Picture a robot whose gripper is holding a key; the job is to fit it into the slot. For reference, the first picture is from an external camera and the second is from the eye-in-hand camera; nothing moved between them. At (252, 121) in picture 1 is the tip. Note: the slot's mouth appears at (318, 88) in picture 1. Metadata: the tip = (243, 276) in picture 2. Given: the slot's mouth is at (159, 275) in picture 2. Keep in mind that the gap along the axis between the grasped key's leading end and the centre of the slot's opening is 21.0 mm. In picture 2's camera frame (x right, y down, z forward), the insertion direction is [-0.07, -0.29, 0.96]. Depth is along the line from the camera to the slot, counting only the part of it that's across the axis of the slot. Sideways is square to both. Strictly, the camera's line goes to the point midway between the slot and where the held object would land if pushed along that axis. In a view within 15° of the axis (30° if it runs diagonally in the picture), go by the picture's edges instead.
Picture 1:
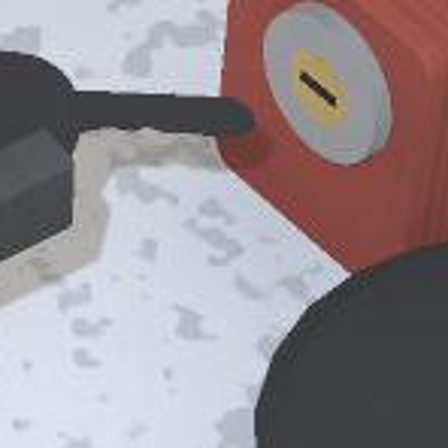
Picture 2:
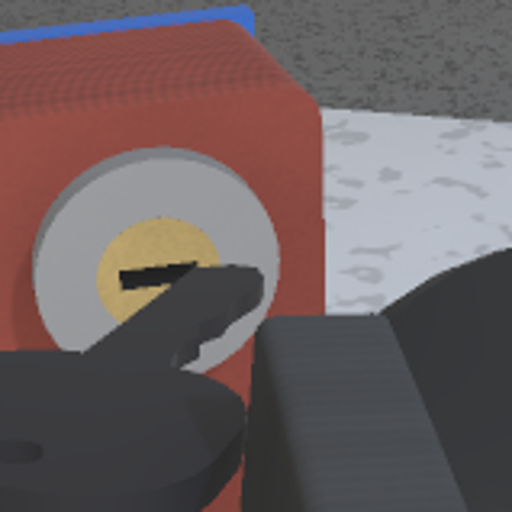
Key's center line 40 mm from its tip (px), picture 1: (28, 111)
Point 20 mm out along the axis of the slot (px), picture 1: (232, 137)
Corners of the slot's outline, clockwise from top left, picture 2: (119, 270), (197, 260), (198, 280), (120, 291)
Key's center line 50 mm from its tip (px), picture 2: (26, 463)
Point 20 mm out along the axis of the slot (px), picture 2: (192, 355)
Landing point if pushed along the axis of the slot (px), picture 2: (201, 200)
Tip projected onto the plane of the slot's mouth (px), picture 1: (343, 69)
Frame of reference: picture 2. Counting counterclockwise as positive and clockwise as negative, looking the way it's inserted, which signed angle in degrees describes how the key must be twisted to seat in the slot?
4°
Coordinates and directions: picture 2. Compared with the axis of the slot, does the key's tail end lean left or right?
Left
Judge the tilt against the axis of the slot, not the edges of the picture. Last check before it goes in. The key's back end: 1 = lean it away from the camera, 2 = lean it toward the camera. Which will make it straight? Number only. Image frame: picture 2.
1
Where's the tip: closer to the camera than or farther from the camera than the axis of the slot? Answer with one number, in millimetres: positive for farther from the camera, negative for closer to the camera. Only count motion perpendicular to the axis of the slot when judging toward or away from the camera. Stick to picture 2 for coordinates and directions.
-6.4
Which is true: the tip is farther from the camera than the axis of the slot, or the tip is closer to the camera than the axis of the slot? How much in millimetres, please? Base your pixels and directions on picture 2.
Closer, 6.4 mm
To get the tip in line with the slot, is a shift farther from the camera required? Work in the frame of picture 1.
Yes
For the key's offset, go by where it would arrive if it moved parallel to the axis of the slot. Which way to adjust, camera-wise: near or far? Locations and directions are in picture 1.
Far.
